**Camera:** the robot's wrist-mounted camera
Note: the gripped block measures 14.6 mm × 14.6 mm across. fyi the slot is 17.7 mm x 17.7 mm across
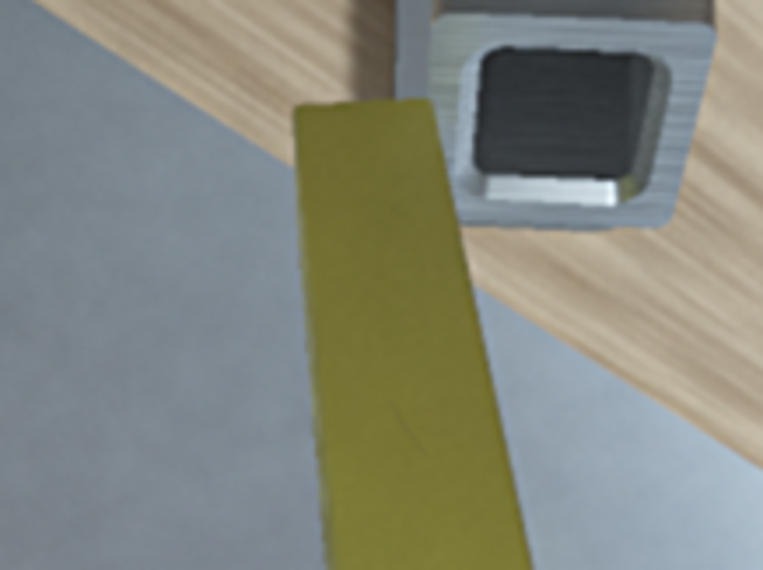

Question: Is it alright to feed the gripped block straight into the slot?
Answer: Not yet. Swing the gripped block's tail end 9° left and 14° to the far side, pivoting on its tip. Shift the gripped block 20.4 mm right and 2.3 mm to the near side. Then slide it straight in.
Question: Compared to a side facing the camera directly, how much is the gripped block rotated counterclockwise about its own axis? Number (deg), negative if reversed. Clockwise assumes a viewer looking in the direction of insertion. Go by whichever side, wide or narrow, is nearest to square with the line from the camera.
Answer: -8
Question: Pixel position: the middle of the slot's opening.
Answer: [558, 128]
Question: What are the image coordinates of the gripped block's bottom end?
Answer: [362, 163]
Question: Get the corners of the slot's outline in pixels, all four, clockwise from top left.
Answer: [480, 56], [658, 64], [630, 194], [468, 186]
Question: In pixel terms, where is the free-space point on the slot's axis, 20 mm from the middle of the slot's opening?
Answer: [554, 273]
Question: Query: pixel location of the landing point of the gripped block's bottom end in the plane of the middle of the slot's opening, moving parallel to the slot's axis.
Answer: [365, 137]
